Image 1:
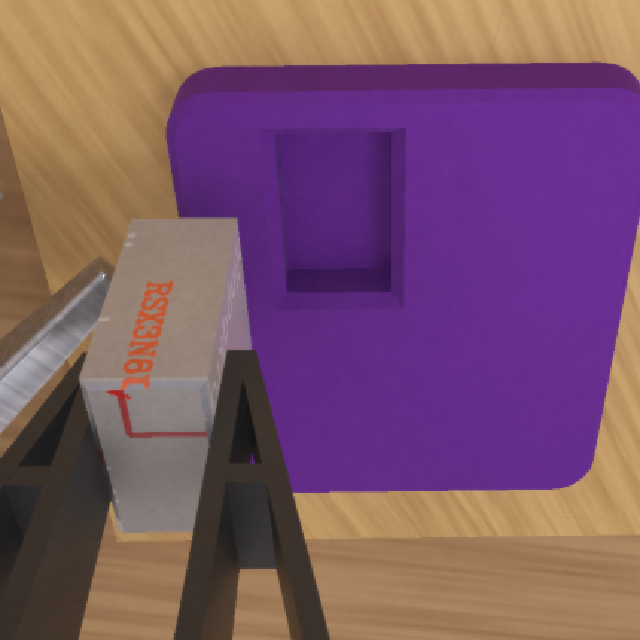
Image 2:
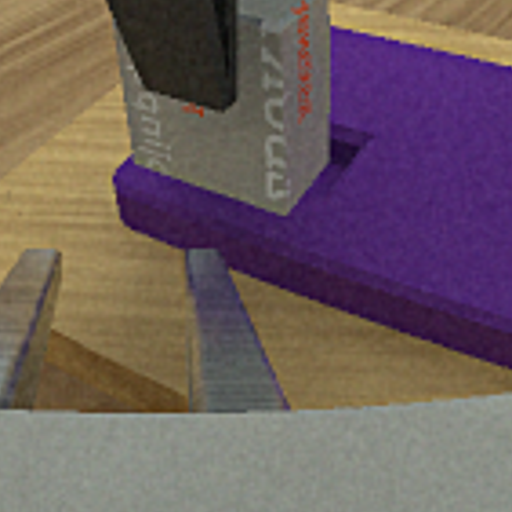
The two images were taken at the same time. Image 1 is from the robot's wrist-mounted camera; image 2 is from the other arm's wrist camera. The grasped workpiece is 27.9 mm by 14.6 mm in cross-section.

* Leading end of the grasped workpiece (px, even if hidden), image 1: (196, 290)
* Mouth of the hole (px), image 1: (335, 225)
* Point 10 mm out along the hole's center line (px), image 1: (334, 266)
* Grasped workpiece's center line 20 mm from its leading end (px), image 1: (175, 390)
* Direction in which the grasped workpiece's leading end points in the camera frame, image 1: [-0.01, -0.58, 0.81]
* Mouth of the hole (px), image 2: (269, 141)
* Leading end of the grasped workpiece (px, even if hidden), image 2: (230, 167)
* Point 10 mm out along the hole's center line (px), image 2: (267, 96)
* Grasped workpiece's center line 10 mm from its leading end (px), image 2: (227, 115)
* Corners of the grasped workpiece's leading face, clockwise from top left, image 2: (142, 166), (185, 126), (321, 167), (283, 215)
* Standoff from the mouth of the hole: 9.8 mm
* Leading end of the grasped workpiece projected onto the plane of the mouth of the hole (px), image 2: (233, 213)
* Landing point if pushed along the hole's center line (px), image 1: (205, 249)

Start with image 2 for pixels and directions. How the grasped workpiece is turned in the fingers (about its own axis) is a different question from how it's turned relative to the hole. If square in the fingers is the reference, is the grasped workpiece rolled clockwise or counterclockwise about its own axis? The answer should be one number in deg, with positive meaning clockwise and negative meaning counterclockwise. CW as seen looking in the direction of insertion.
0

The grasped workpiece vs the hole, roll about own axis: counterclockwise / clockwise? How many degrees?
0°

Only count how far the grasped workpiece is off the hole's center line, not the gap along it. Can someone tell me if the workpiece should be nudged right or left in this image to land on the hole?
It should be nudged right.

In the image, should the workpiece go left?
No

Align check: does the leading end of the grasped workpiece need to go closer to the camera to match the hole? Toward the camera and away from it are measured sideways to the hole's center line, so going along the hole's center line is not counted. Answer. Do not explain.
No

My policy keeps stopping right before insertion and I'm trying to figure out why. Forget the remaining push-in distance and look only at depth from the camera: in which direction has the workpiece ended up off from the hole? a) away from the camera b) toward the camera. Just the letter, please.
b

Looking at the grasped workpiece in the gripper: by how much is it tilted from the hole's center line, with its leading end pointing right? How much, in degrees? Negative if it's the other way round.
0

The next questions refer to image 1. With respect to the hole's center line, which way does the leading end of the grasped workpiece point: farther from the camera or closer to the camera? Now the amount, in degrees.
0°
